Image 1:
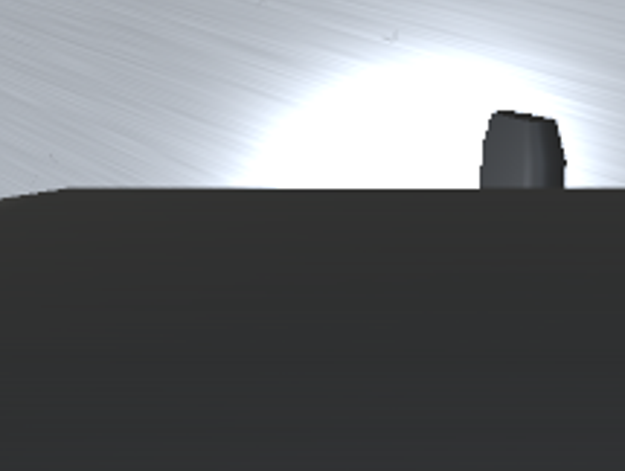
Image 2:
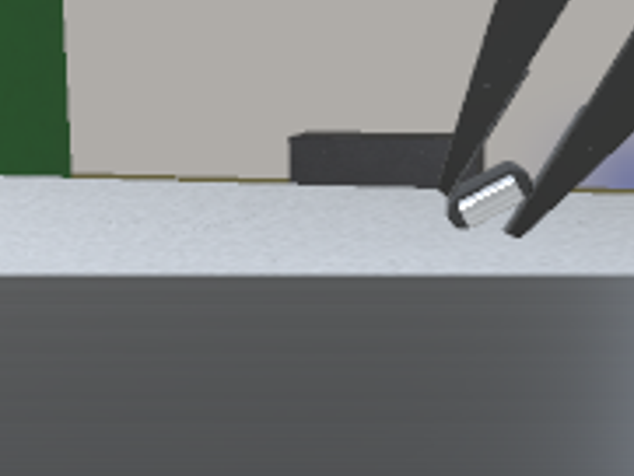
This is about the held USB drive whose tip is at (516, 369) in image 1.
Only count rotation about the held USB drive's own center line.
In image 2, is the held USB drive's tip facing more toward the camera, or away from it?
Toward
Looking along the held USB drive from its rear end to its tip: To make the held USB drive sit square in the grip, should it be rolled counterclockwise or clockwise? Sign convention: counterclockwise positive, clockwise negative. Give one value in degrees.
-30.2
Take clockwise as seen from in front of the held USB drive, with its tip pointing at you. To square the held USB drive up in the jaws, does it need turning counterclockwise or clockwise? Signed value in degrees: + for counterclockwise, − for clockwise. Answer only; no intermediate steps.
+30.2
